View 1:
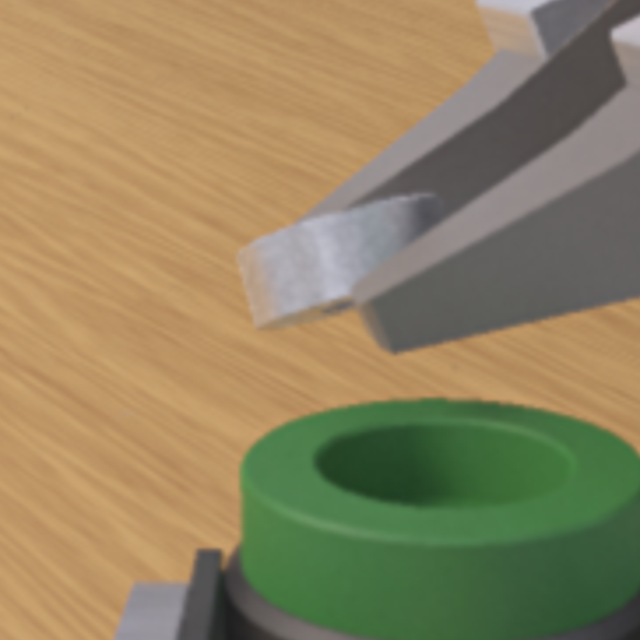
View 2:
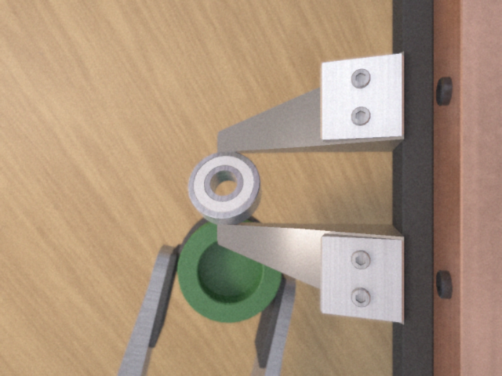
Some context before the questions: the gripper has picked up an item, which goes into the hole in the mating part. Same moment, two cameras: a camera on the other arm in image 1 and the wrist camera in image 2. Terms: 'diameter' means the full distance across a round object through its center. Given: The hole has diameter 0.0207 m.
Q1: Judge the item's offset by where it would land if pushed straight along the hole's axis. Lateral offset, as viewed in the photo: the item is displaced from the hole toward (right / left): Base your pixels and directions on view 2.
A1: Left
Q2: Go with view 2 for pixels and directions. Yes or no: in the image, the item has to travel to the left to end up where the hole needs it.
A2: No
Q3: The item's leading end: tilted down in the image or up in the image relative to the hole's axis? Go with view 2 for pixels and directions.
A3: Down
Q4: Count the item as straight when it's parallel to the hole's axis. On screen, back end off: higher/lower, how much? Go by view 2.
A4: Higher, 22.3°
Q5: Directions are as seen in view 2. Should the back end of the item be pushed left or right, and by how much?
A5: Right, 10.6°
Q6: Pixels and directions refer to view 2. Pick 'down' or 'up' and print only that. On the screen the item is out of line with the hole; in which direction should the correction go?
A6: down
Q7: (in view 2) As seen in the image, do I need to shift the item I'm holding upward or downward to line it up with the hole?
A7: downward
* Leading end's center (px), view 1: (359, 301)
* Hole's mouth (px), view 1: (444, 459)
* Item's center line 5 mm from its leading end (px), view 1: (345, 250)
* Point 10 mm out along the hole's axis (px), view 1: (446, 341)
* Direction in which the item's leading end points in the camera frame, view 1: [0.27, 0.96, -0.04]
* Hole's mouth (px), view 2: (230, 271)
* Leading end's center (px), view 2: (228, 192)
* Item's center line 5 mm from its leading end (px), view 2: (225, 186)
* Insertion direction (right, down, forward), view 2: [-0.09, 0.00, 1.00]
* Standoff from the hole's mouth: 7.0 mm
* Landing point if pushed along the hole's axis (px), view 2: (227, 192)
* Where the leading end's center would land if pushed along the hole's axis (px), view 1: (359, 372)
